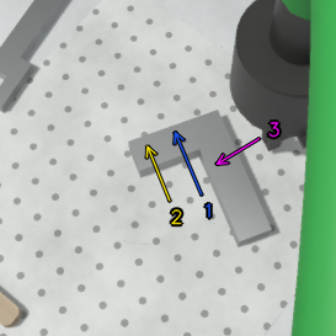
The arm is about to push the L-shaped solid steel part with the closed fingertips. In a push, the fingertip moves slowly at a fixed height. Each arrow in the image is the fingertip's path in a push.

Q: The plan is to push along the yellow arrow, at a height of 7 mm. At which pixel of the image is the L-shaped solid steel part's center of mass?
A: (207, 168)

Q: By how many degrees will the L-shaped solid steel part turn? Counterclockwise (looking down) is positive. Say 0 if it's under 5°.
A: -22
